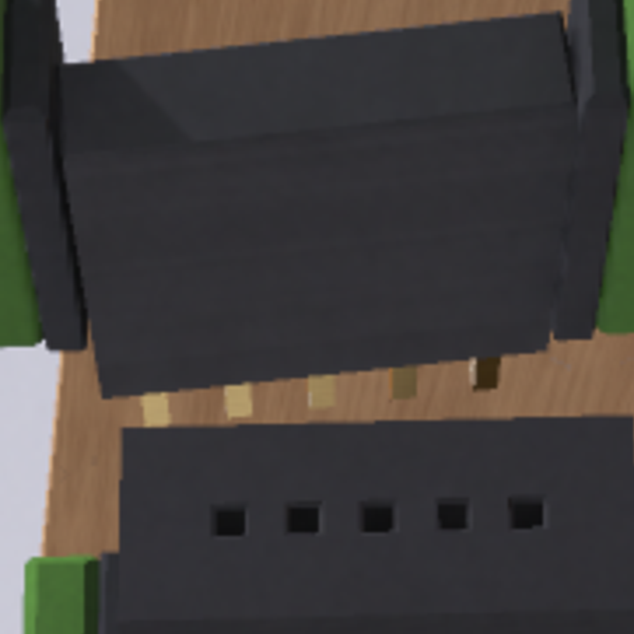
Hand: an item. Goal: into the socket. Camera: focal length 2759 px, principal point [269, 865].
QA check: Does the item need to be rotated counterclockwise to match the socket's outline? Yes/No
No
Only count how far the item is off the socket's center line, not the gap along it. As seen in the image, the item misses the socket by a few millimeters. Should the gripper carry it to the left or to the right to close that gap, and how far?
To the right, 3.7 mm
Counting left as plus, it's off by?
3.7 mm
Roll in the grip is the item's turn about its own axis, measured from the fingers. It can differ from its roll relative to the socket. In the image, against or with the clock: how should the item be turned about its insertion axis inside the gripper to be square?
with the clock
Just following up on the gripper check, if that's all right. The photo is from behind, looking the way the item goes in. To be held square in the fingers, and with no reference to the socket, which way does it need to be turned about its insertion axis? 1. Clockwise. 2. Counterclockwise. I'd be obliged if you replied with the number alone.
1
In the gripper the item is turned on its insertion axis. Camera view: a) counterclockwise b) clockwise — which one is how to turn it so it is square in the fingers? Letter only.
b
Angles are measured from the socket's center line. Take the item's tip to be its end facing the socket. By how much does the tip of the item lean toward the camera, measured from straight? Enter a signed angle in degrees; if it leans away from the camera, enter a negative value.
-2°
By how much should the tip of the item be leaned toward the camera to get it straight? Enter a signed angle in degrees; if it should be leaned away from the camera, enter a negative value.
2°
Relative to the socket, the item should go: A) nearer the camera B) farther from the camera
B
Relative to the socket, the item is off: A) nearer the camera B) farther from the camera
A
